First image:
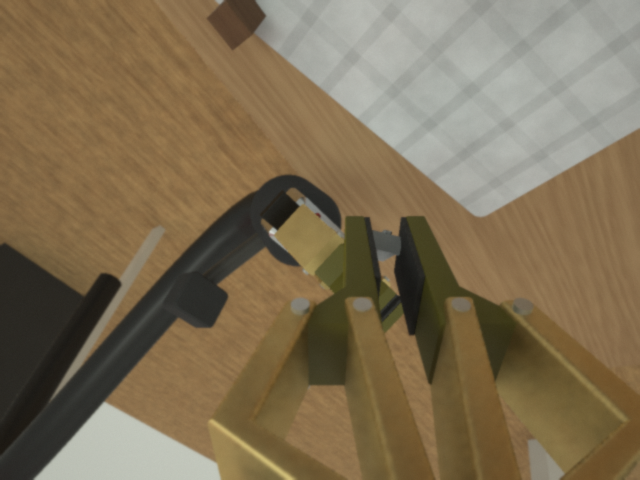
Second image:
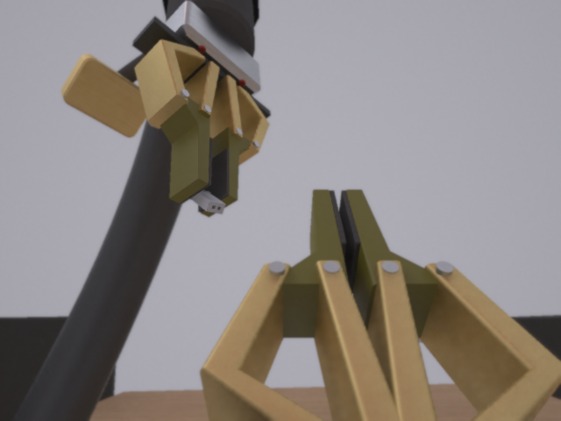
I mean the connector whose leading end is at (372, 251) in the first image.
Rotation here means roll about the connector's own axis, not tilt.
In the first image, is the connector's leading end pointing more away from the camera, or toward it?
Away
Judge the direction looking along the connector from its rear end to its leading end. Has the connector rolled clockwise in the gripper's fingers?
Yes
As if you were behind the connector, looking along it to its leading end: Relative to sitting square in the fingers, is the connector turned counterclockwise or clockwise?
Clockwise
